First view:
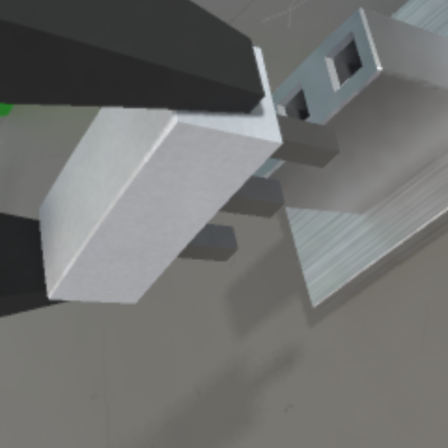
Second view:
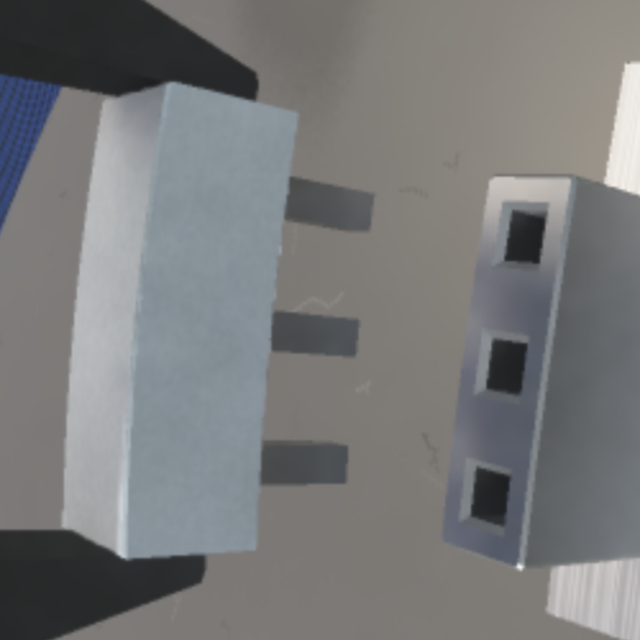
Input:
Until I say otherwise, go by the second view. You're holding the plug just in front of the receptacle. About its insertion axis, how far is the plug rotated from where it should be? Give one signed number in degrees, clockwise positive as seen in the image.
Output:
-2°
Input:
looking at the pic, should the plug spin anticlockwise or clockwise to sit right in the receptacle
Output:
clockwise
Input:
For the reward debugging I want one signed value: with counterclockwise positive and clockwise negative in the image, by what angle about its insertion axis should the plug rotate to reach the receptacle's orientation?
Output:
-2°
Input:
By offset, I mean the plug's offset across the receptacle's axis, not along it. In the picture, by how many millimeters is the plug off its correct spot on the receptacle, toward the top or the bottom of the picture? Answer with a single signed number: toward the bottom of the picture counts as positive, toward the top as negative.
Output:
-1 mm
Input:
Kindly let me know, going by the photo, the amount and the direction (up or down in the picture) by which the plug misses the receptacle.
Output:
Up, 1 mm
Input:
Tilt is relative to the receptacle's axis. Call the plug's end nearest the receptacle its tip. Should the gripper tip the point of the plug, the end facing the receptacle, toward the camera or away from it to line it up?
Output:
Toward the camera
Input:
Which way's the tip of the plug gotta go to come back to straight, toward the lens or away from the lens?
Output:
Toward
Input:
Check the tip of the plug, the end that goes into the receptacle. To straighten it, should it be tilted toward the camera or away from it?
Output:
Toward the camera
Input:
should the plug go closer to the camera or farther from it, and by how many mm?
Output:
closer to the camera, 15 mm
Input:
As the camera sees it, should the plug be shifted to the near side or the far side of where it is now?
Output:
the near side
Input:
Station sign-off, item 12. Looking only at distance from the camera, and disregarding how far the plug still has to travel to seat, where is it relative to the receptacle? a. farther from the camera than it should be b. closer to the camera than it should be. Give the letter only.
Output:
a
